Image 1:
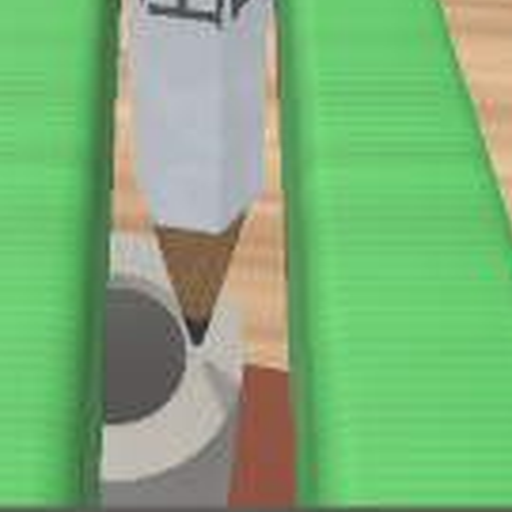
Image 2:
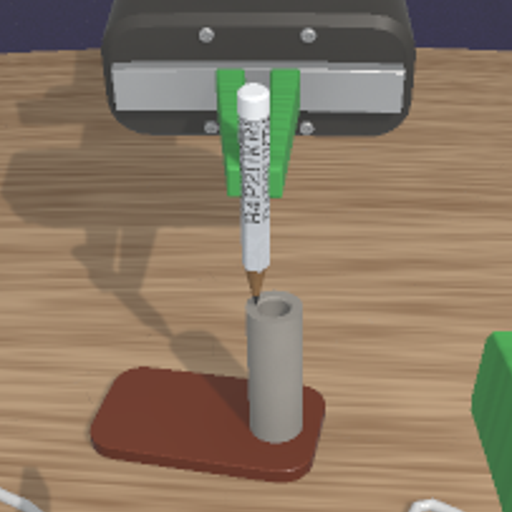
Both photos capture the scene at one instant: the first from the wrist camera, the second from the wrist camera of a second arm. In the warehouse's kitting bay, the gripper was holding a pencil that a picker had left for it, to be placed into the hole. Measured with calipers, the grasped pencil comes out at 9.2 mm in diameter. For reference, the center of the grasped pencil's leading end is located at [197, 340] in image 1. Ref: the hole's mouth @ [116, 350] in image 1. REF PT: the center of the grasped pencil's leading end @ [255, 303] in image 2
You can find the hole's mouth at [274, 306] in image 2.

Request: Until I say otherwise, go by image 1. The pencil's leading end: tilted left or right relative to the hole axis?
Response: right
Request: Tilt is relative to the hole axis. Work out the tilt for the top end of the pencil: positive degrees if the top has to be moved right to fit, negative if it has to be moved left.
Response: +1.9°
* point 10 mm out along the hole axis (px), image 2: [273, 281]
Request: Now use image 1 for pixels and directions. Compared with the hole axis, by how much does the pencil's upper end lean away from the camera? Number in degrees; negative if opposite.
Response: 10.2
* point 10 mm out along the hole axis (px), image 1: [116, 292]
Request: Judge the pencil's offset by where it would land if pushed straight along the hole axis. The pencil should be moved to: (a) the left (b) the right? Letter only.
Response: a
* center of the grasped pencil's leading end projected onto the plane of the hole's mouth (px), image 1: [196, 348]
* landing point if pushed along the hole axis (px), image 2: [256, 306]
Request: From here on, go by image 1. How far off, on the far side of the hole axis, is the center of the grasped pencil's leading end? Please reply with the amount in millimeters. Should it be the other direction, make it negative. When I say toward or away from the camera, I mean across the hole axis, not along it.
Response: 0.3
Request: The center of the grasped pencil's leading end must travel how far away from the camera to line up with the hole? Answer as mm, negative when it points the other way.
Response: -0.3
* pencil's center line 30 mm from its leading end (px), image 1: [197, 73]
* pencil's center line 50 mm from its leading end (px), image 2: [254, 187]
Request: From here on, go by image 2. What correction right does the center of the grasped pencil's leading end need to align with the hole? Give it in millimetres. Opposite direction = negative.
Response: 6.1
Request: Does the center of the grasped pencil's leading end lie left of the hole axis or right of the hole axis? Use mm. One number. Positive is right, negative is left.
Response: -6.1
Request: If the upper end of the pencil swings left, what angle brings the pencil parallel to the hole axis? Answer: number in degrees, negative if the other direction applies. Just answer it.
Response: 1.4
